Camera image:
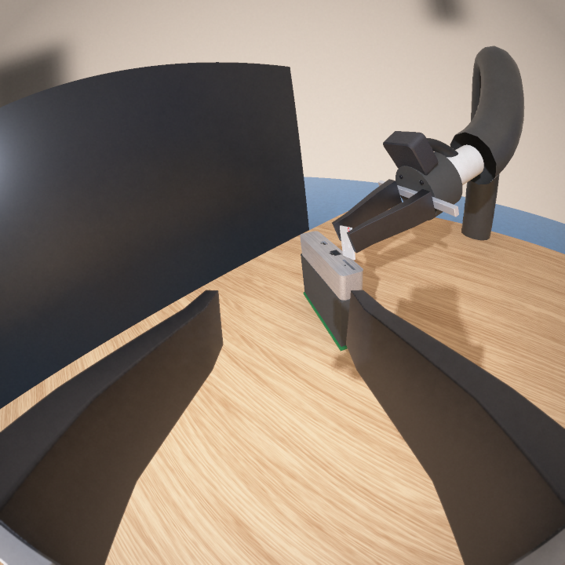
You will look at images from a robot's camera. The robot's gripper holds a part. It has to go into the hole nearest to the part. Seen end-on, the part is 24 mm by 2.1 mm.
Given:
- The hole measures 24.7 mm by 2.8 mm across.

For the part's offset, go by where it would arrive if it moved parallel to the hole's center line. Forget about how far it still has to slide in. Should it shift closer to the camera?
Yes
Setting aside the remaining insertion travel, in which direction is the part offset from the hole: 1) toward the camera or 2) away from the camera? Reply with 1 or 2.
2
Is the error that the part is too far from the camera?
Yes
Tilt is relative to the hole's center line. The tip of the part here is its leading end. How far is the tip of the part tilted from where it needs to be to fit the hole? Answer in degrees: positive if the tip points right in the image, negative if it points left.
+5°
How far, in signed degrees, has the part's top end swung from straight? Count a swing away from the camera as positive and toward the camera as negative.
+11°
